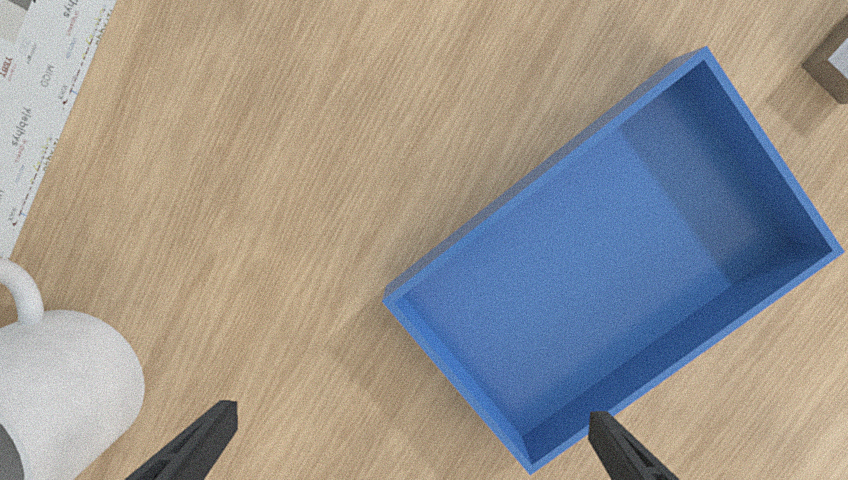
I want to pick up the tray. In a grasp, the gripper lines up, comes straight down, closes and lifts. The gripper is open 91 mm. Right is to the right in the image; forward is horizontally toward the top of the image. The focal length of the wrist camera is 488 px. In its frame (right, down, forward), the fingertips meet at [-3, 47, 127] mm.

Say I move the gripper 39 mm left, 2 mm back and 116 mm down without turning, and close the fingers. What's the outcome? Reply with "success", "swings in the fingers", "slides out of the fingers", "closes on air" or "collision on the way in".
success

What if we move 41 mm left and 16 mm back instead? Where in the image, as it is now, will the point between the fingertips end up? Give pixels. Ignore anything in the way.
[259, 474]

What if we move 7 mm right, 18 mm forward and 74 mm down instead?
[435, 281]

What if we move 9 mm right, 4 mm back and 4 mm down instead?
[449, 426]

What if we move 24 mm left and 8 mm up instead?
[312, 438]
